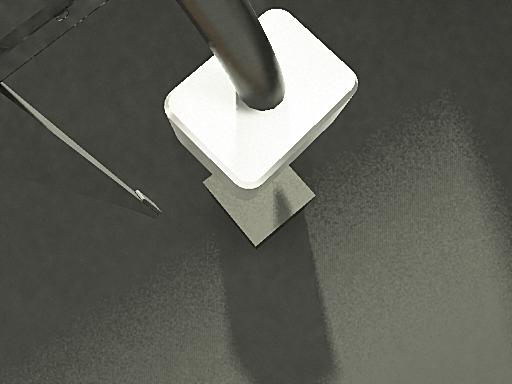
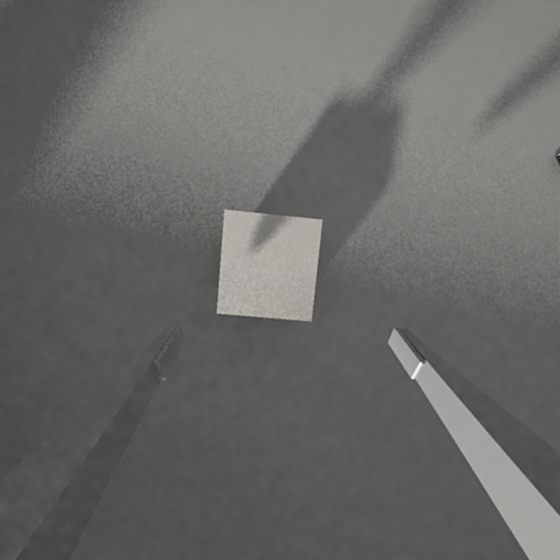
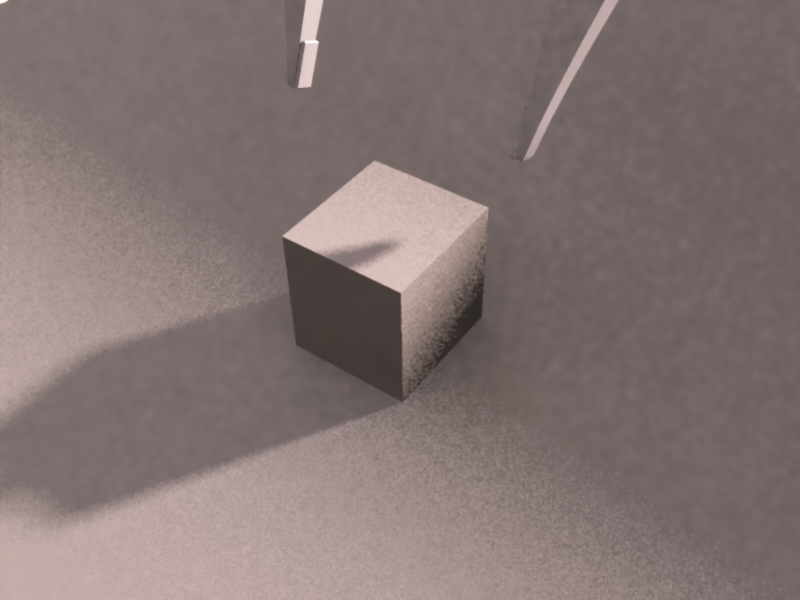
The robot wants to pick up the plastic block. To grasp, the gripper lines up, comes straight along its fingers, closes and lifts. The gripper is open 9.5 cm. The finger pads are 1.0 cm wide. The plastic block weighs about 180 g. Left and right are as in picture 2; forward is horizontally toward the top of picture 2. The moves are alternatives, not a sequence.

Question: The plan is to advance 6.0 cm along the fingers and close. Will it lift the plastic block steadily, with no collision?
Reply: Yes.

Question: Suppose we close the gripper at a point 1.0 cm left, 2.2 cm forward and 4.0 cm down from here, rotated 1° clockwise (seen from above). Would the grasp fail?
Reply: No.

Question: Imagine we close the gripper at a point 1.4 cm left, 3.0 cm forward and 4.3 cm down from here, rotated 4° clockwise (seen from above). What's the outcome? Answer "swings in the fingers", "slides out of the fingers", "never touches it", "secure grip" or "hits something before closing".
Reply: secure grip

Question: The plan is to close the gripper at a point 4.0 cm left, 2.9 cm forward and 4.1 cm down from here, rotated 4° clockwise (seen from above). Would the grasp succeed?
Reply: No.

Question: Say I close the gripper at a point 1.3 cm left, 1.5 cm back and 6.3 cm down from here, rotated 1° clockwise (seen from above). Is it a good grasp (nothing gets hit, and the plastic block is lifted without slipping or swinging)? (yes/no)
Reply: no

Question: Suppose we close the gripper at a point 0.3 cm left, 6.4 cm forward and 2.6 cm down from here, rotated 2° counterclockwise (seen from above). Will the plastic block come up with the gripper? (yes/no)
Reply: no
